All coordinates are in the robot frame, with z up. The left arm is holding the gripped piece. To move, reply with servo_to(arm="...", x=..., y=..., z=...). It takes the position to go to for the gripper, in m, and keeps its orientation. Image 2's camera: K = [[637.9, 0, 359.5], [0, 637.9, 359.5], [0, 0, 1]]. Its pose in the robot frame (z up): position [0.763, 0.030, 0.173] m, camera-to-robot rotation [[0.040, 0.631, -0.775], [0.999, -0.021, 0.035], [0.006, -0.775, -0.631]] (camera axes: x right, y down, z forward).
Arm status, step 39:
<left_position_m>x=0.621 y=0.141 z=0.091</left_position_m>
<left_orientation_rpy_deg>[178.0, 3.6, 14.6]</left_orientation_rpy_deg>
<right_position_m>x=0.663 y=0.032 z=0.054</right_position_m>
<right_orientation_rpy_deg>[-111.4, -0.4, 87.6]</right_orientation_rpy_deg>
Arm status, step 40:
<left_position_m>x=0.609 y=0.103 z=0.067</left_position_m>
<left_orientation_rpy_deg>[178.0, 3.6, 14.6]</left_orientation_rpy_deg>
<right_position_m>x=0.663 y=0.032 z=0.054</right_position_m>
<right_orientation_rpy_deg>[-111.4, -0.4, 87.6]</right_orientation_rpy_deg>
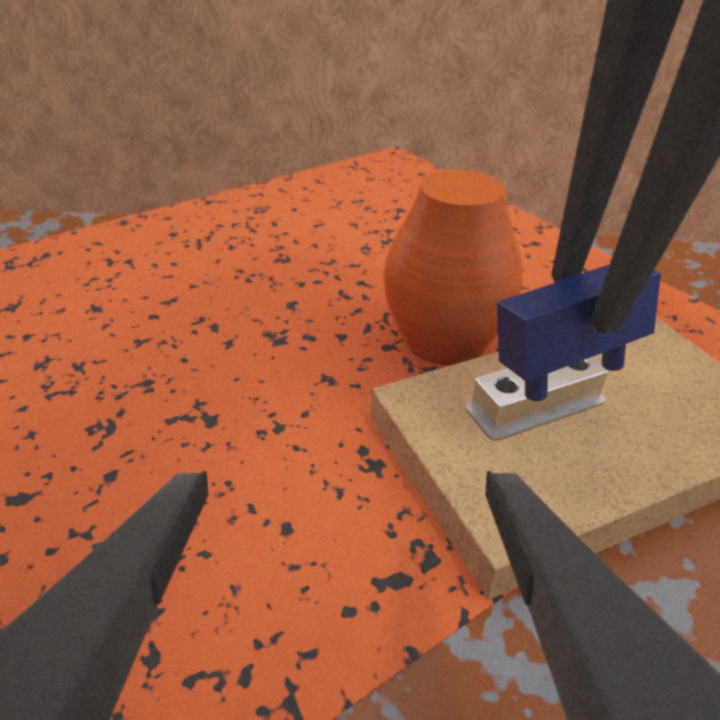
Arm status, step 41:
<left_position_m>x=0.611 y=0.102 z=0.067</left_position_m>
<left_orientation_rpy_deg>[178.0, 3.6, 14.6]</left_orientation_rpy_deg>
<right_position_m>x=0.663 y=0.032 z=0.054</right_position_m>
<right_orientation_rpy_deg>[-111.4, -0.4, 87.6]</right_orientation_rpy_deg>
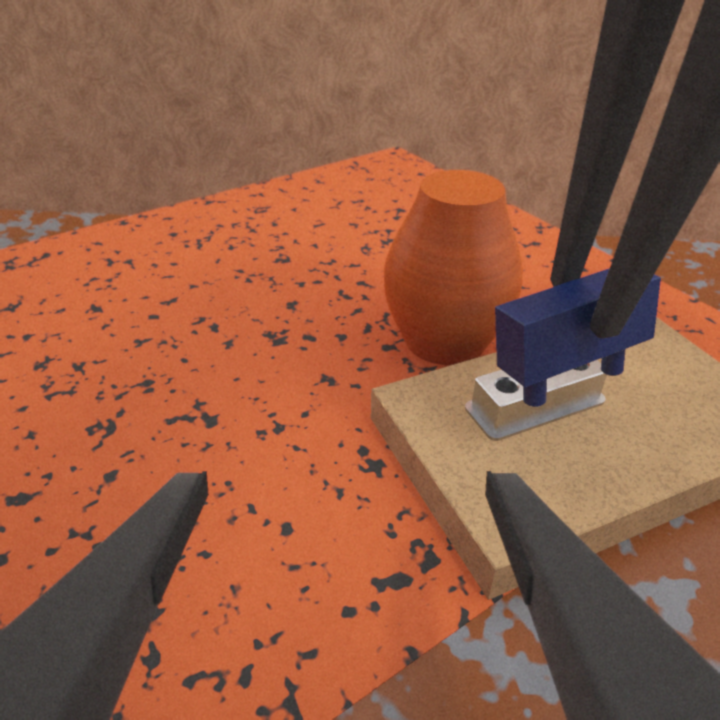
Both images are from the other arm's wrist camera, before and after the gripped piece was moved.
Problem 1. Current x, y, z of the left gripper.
x=0.611 y=0.102 z=0.067
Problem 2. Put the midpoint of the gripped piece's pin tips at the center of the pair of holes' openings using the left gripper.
servo_to(arm="left", x=0.593, y=0.099, z=0.057)
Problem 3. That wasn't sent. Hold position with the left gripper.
servo_to(arm="left", x=0.611, y=0.102, z=0.067)
